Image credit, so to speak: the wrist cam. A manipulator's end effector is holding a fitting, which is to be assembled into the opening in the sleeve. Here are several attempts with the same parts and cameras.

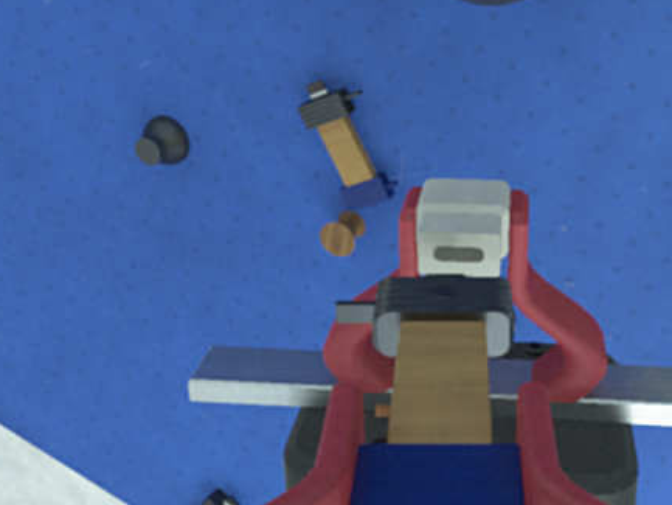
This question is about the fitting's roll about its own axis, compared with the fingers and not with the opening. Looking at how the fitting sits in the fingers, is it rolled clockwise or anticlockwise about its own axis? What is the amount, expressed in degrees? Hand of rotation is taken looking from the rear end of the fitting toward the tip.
0°
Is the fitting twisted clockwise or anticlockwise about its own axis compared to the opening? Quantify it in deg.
0°
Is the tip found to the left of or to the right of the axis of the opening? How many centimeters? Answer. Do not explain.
left, 0.19 cm
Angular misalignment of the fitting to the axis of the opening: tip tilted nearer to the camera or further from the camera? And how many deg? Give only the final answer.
further, 1°
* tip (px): (445, 278)

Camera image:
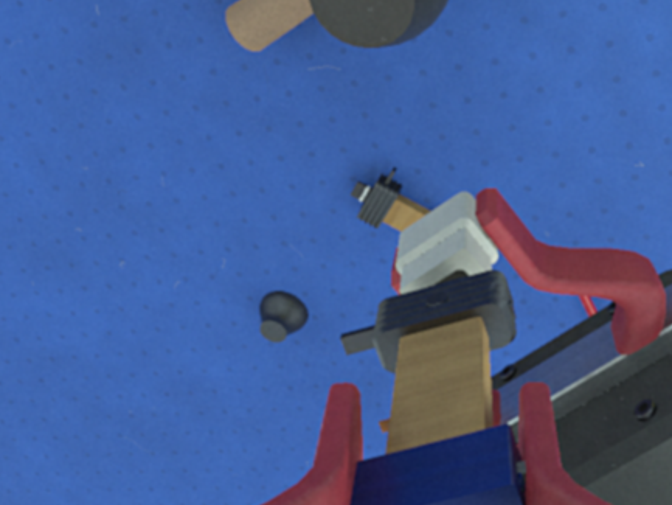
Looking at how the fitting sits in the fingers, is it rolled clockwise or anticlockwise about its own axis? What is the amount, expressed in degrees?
anticlockwise, 17°
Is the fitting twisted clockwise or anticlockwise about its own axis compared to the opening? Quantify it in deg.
clockwise, 19°
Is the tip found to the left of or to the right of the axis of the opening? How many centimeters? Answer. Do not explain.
right, 0.01 cm
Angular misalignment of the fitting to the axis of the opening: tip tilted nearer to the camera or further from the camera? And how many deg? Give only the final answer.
further, 2°
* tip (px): (446, 286)

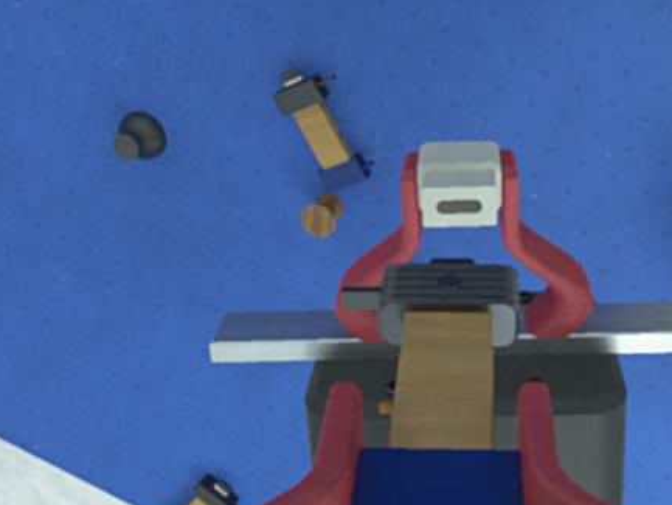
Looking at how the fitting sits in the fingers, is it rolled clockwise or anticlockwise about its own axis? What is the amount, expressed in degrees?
0°
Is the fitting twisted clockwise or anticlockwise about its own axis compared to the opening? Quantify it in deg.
clockwise, 2°
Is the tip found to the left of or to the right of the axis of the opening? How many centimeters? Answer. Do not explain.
left, 0.12 cm
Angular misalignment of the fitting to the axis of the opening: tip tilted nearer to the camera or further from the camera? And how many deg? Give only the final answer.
nearer, 4°
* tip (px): (452, 262)

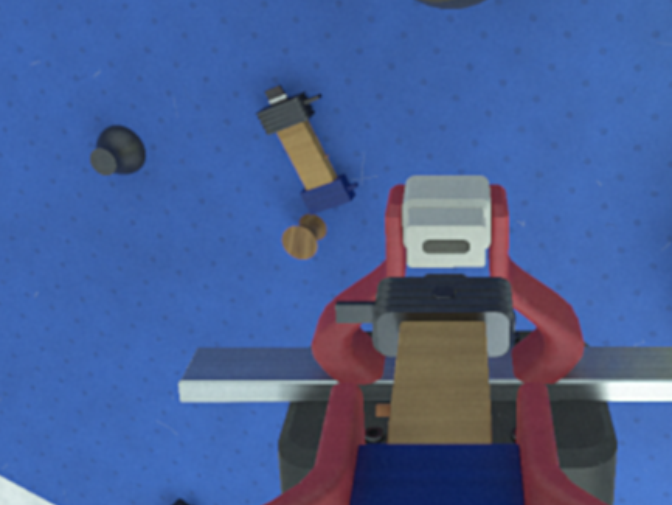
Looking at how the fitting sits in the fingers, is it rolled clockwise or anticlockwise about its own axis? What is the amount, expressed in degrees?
0°
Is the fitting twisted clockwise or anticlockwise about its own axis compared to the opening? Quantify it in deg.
0°
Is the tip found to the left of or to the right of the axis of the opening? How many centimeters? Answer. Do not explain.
0.00 cm
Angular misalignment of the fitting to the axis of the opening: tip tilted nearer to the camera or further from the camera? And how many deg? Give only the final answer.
0°
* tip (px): (445, 278)

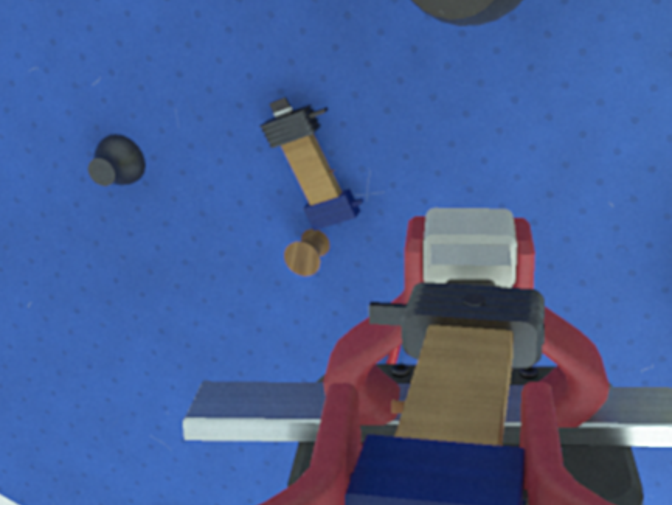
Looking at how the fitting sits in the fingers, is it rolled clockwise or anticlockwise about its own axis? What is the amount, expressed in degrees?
0°
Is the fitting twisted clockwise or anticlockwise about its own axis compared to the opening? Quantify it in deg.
anticlockwise, 1°
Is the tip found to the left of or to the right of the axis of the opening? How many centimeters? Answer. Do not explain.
right, 0.23 cm
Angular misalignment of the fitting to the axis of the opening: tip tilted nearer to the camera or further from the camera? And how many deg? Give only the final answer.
further, 3°
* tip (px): (481, 288)

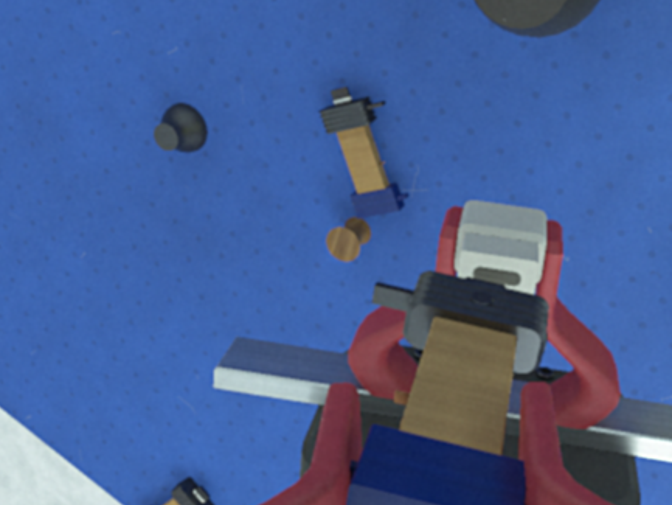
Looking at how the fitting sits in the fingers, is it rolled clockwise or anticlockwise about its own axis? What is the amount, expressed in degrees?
clockwise, 10°
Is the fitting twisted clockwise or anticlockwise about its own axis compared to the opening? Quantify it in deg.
clockwise, 4°
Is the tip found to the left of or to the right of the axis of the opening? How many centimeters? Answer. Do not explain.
left, 0.22 cm
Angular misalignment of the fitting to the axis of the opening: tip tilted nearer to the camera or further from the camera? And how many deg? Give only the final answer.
0°
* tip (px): (485, 285)
